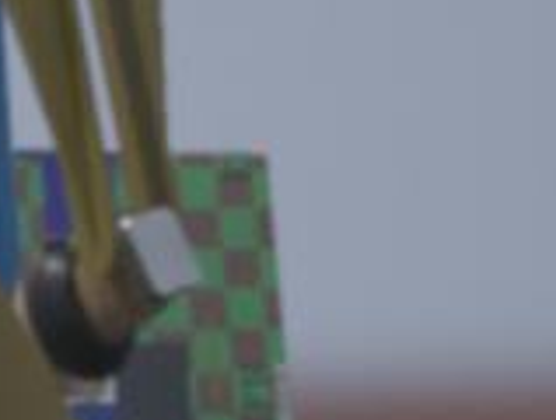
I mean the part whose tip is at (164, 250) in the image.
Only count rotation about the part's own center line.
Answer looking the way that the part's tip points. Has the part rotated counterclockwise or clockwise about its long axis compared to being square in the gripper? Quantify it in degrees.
clockwise, 15.8 deg

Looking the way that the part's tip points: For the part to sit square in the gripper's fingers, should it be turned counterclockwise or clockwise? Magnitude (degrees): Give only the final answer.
counterclockwise, 15.8 deg
